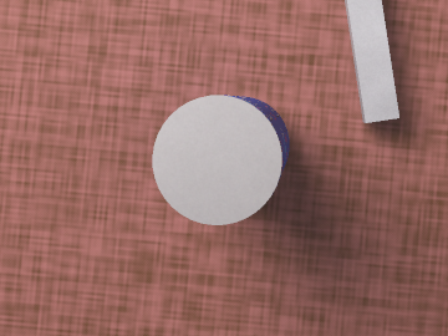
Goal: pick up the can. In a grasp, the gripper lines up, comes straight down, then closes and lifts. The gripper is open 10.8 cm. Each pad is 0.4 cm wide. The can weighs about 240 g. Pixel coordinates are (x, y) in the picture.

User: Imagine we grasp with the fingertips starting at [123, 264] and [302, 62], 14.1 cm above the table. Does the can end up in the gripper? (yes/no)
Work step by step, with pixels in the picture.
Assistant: Way in: clear.
Between the pads: nothing. They close 0.7 cm short of it.
Answer: no
